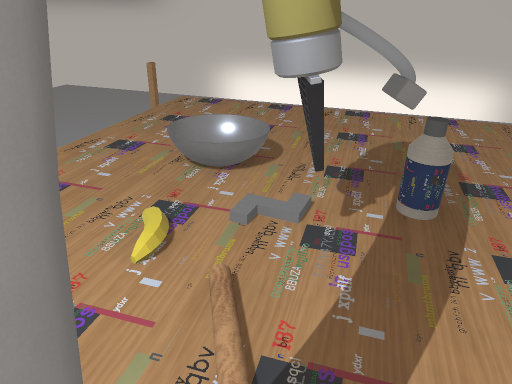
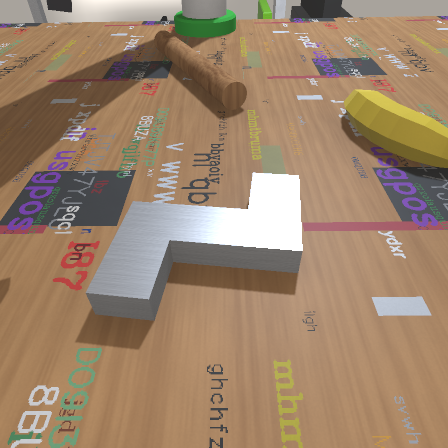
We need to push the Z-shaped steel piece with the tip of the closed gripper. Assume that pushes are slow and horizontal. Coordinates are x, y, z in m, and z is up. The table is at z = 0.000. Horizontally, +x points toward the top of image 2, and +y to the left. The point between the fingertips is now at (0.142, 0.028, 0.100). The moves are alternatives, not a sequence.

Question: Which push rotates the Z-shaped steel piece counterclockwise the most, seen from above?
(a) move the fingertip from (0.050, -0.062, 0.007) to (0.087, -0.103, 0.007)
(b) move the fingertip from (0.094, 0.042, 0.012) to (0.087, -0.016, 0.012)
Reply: (a)
